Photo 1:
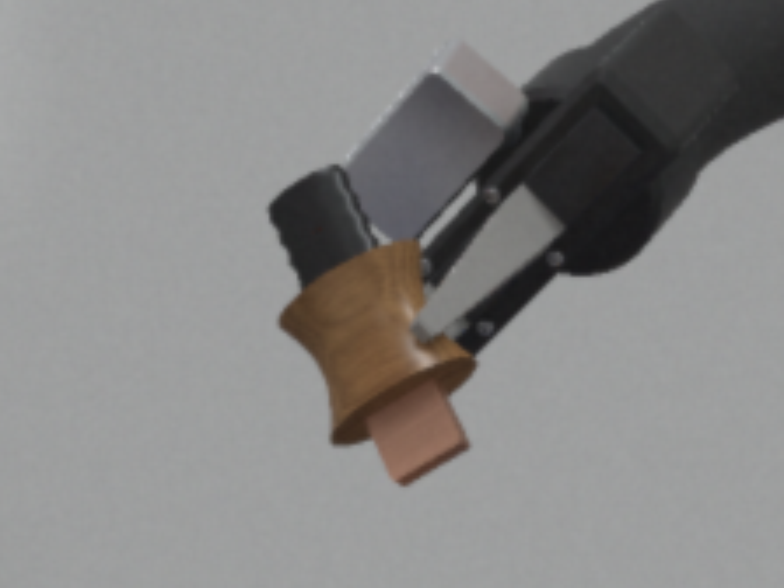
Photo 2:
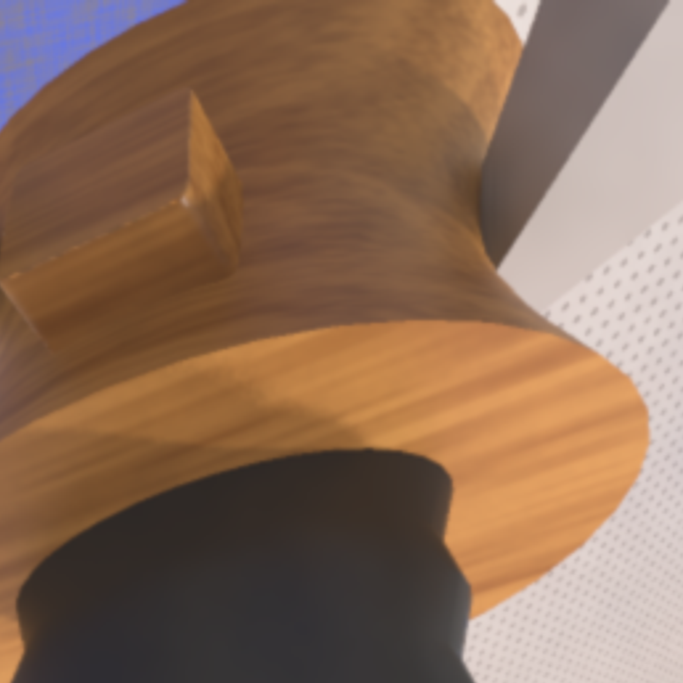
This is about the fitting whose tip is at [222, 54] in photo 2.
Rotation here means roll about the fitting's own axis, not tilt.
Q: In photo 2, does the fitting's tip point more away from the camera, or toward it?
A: Away
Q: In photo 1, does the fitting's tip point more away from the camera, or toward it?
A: Toward
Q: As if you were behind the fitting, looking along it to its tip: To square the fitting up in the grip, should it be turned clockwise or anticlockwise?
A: Clockwise
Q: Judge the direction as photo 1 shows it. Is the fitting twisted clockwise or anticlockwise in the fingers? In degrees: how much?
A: 27 deg clockwise
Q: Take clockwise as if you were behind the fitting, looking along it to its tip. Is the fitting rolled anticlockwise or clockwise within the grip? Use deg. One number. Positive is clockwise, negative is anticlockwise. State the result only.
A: -27
